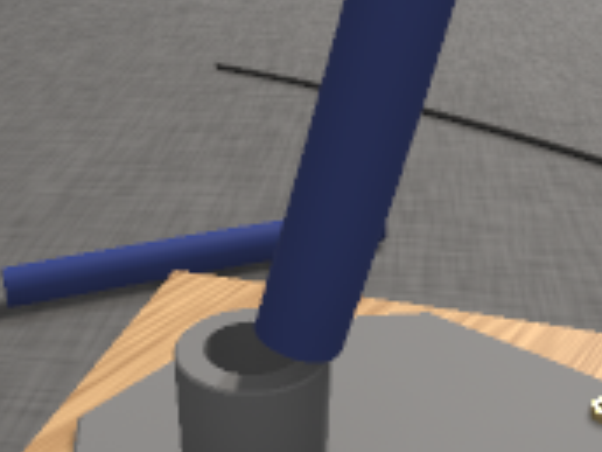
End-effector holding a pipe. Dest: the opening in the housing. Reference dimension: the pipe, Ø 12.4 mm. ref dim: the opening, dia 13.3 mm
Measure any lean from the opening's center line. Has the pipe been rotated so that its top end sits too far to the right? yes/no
yes

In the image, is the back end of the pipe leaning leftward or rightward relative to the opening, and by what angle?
Rightward, 14.8°

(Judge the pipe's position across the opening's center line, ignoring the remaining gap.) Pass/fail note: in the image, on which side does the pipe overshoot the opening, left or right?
Right

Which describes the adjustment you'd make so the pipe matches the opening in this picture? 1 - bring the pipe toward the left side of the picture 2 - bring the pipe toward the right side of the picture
1

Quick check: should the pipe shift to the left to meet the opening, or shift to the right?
It should shift to the left.
